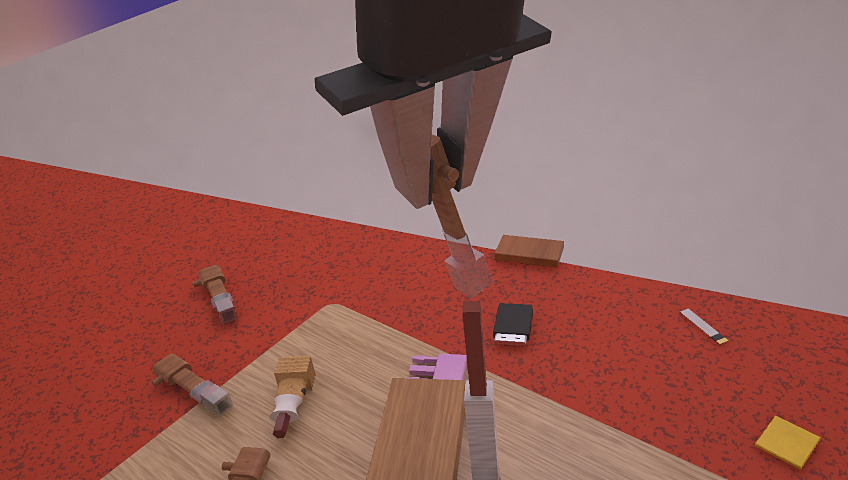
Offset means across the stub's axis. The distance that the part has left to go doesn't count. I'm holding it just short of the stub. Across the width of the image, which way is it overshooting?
To the right.

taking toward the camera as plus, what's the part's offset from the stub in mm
+8.6 mm

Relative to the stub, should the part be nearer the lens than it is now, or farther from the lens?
Farther

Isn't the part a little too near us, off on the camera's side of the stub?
Yes

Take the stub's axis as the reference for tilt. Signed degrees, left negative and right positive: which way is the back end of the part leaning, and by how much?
-13°
